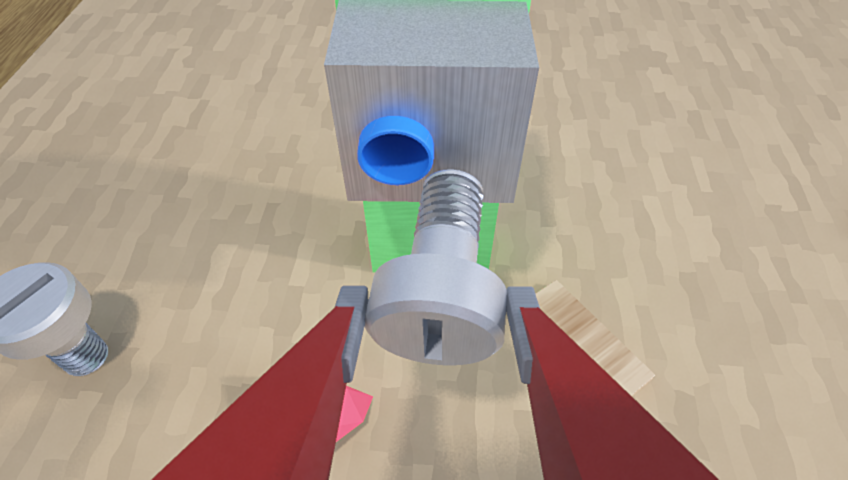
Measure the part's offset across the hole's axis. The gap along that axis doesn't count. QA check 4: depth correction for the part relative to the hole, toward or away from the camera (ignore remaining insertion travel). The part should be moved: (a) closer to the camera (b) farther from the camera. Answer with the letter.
a
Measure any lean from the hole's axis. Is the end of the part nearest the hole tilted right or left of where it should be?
right
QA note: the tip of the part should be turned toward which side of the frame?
Left
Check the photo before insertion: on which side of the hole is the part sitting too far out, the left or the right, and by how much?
The right, 18 mm
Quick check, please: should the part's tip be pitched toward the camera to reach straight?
No
